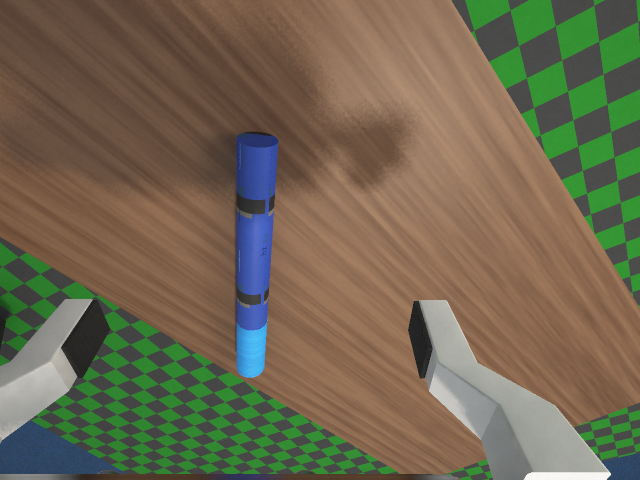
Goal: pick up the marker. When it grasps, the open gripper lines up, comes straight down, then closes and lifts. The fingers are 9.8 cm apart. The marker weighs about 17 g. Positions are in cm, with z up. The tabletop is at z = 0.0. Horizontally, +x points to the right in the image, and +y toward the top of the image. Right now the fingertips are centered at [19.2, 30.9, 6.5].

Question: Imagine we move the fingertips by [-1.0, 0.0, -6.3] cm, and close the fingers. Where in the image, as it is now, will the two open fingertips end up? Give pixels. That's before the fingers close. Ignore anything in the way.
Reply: [145, 212] and [362, 213]

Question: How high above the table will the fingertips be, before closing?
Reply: 0.3 cm

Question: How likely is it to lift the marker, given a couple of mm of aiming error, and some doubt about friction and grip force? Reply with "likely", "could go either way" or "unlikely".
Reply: likely

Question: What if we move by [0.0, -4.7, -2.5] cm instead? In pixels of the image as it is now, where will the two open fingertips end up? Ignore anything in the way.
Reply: [163, 347] and [385, 348]

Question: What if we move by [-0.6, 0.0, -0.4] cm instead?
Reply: [94, 304] and [391, 305]

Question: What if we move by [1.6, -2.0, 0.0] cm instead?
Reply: [169, 353] and [450, 354]

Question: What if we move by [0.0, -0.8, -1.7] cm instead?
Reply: [131, 296] and [399, 296]
